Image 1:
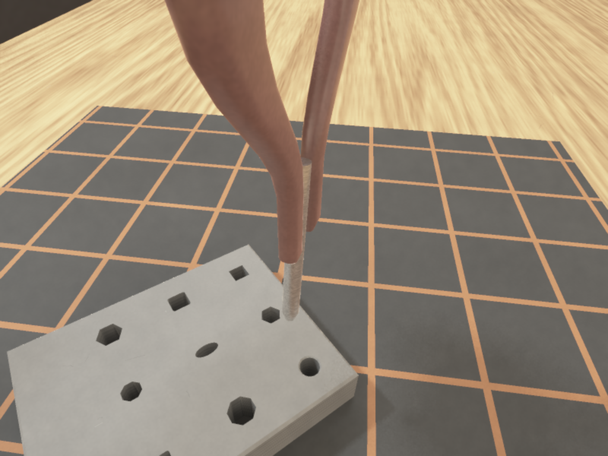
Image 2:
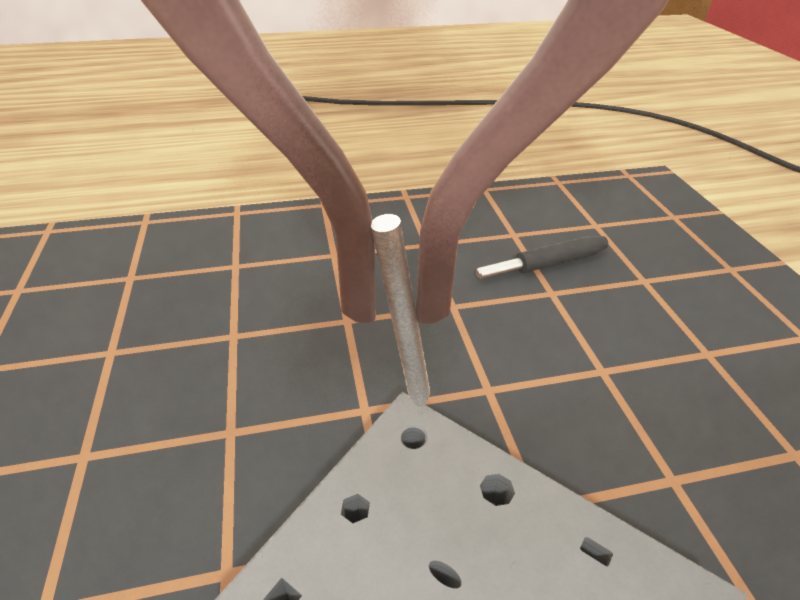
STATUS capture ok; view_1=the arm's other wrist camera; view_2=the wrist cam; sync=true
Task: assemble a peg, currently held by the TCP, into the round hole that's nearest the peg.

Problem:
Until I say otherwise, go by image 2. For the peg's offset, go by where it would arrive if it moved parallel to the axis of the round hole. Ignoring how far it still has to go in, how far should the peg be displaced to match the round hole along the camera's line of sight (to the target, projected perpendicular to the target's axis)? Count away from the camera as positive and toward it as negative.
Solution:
+5.8 mm
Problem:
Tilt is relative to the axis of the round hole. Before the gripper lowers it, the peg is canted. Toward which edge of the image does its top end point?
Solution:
Left
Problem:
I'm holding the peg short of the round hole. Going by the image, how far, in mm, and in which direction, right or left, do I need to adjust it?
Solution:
1.1 mm, left
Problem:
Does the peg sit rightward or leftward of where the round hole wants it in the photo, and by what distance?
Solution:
Rightward, 1.1 mm
